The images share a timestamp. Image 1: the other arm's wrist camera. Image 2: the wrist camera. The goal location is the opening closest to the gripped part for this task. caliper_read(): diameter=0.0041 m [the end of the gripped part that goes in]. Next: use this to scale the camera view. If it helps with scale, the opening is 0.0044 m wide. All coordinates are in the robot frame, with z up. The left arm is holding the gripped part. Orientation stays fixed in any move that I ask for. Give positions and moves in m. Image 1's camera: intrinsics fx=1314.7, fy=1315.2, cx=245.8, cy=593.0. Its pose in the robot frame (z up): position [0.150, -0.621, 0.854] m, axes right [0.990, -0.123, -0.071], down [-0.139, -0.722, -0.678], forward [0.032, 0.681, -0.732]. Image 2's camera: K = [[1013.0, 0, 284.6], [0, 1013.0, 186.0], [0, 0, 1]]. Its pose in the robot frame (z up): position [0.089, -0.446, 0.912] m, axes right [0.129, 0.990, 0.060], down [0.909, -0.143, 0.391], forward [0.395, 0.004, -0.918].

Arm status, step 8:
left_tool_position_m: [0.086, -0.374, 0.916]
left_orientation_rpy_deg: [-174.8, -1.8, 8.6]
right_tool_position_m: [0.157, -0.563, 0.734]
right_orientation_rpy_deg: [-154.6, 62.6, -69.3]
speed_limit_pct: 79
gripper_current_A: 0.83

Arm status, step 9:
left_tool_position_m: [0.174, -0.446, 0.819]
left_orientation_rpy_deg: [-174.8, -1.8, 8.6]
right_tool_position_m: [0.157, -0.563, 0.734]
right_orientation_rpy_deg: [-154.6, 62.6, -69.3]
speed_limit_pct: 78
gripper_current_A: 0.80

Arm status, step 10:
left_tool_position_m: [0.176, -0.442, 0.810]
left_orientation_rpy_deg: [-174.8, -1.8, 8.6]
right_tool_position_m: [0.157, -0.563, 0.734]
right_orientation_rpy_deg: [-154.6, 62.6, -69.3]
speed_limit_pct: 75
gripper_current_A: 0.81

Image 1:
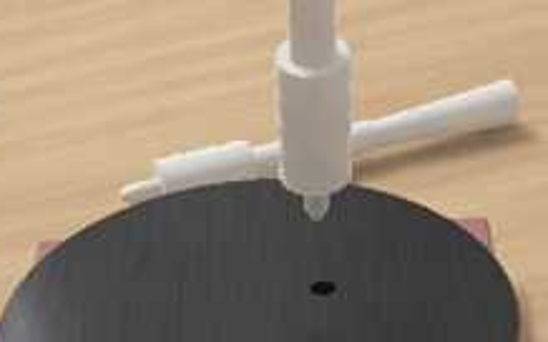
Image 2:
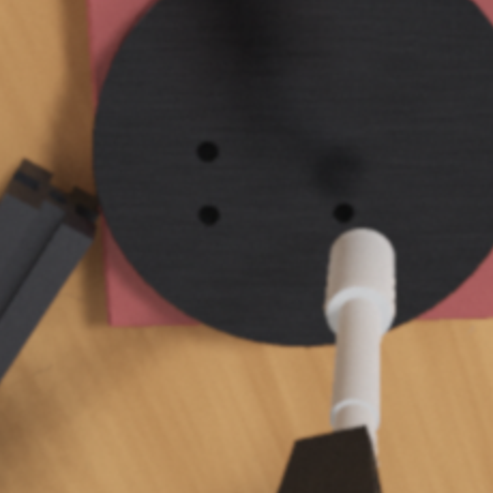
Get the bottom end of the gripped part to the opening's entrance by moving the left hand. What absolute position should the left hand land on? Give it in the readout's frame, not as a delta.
[0.176, -0.444, 0.798]

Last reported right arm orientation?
[-154.6, 62.6, -69.3]
